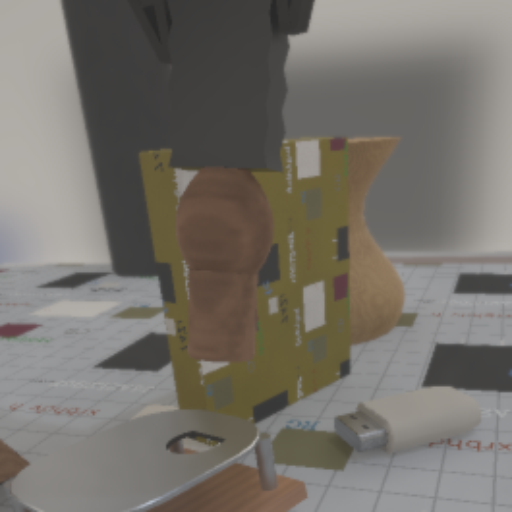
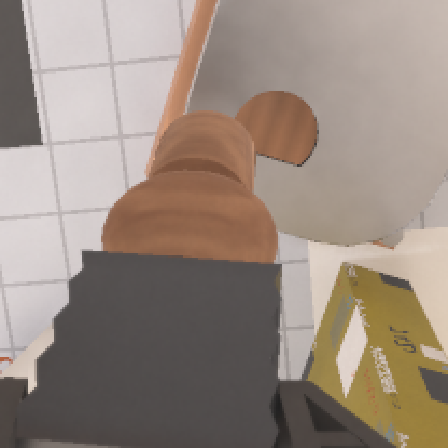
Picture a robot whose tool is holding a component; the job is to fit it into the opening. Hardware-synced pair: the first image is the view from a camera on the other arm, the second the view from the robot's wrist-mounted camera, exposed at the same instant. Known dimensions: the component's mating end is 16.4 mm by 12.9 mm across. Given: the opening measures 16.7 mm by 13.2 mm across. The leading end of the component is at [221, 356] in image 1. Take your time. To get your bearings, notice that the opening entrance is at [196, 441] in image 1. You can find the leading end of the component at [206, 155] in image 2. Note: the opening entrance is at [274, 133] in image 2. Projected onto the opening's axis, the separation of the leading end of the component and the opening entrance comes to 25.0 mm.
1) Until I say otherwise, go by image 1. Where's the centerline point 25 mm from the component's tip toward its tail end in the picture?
[223, 250]
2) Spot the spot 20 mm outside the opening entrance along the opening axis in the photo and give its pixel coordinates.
[181, 371]
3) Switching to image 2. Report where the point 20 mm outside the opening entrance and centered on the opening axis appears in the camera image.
[288, 159]
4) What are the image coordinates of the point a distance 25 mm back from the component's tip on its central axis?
[192, 223]
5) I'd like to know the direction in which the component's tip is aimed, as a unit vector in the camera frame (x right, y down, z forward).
[0.13, -0.44, 0.89]
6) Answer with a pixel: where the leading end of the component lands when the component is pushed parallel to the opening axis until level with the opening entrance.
[200, 123]
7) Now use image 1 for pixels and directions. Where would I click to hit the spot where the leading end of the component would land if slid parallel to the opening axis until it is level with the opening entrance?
[237, 447]
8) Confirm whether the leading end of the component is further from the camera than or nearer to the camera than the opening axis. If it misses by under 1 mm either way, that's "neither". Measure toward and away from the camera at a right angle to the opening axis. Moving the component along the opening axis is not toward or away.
Nearer
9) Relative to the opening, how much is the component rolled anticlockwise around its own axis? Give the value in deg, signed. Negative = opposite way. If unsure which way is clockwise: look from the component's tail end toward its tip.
15.3
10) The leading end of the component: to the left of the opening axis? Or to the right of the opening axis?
Right
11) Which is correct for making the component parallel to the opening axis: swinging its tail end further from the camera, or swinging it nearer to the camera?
Nearer
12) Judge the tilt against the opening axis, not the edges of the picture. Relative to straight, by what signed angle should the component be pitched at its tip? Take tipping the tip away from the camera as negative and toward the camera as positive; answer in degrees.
-3.1°
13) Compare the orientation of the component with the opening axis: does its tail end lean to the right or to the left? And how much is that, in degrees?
Right, 11.2°
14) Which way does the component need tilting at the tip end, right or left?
Right
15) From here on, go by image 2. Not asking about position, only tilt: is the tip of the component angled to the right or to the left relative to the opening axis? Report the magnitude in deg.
Right, 7.3°
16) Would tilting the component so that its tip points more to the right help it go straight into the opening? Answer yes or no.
no
